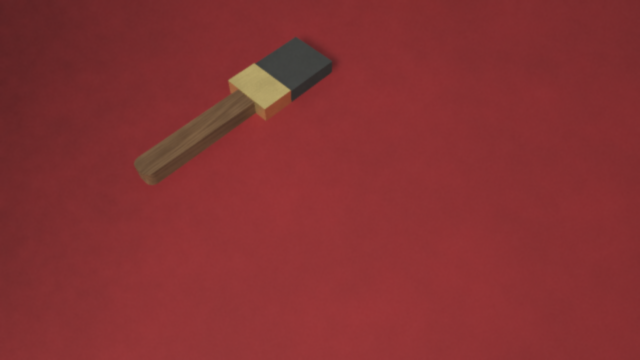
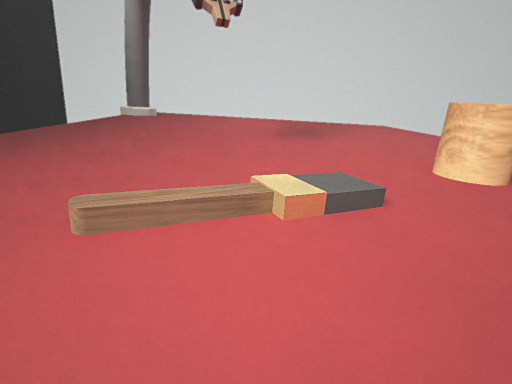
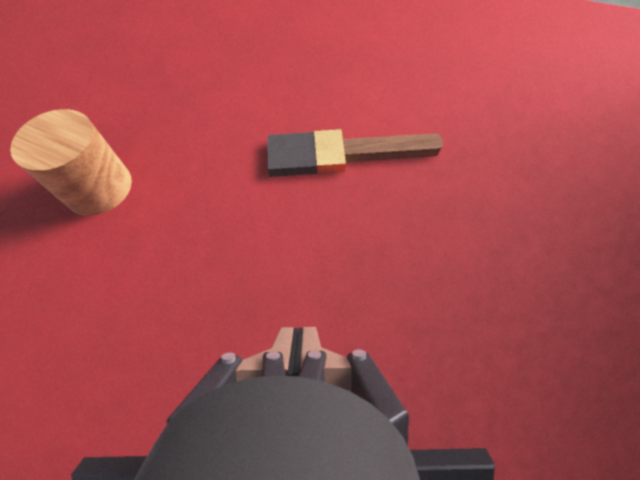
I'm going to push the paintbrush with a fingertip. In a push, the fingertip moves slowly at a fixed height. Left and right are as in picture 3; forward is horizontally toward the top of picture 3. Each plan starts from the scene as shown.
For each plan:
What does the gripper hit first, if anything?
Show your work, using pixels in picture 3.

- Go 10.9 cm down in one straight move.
Path of the gripper's tip: (298, 339) to (309, 373)
Height above the table: 13.3 cm to 2.5 cm
Nothing is in the way.
Answer: Nothing

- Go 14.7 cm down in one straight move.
Path of the gripper's tip: (298, 339) to (311, 379)
Height above the table: 13.3 cm to -1.3 cm
After 13.0 cm, a finger hits the table at (313, 383).
Answer: The table
